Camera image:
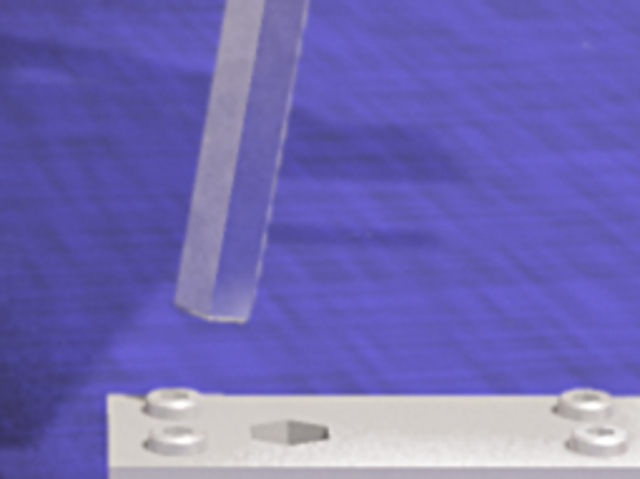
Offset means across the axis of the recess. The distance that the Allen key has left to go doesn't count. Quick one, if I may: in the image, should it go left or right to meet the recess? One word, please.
right
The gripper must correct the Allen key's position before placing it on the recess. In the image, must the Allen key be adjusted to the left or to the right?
To the right
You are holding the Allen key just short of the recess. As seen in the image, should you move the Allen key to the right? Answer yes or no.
Yes
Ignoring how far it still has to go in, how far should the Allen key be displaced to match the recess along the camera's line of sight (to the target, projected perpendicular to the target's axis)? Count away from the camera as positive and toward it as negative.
-4.0 mm
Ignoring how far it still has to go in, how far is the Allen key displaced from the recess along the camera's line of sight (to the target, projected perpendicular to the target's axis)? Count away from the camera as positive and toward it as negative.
+4.0 mm
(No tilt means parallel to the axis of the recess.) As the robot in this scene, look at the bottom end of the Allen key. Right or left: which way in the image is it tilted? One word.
left
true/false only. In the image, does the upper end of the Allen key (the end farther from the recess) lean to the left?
false
